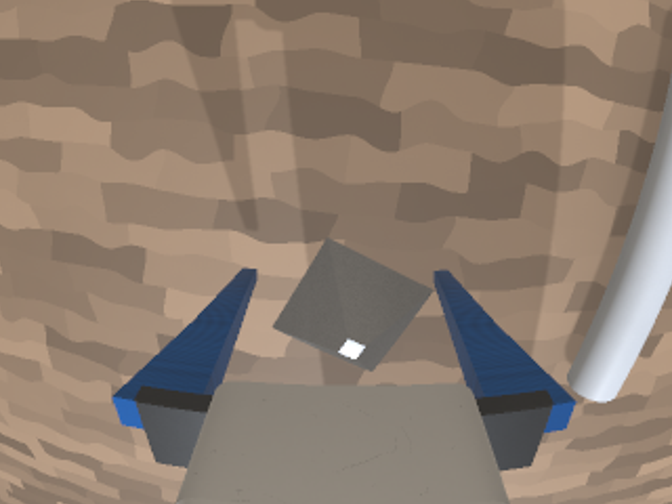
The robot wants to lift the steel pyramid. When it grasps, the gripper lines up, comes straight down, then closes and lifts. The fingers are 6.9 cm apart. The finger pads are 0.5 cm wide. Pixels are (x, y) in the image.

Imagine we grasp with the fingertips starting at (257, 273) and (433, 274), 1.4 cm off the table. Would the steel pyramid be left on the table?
Yes
